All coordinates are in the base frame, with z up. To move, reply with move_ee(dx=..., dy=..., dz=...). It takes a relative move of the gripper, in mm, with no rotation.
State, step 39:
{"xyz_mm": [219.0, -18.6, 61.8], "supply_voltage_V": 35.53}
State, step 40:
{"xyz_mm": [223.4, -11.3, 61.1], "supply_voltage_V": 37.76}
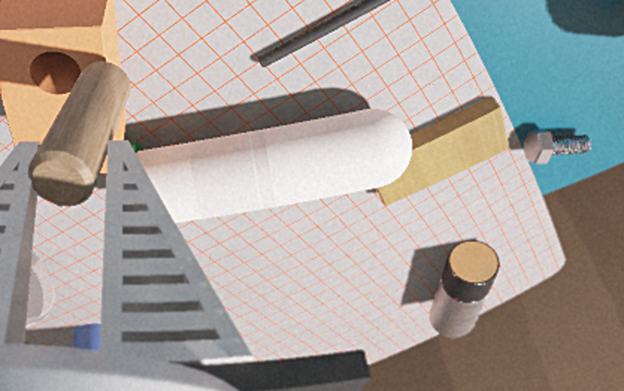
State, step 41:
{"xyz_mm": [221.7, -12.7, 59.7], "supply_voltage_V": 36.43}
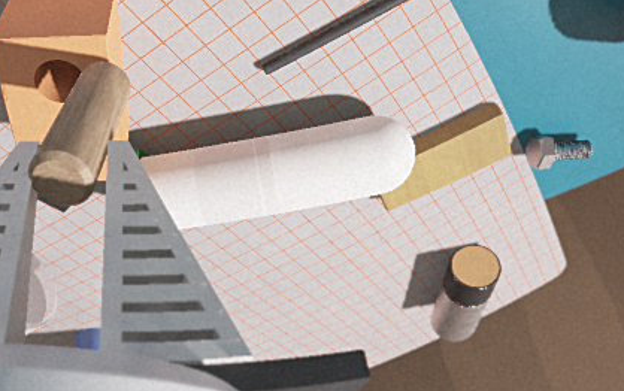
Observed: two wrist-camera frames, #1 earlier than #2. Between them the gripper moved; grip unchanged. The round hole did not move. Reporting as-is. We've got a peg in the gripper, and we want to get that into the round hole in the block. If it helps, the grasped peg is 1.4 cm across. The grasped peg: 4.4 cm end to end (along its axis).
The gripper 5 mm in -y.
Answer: move_ee(dx=0.0, dy=-5.0, dz=0.0)
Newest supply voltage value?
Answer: 36.43 V
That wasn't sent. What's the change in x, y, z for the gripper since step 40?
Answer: [-1.7, -1.4, -1.4]
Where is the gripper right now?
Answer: [221.7, -12.7, 59.7]
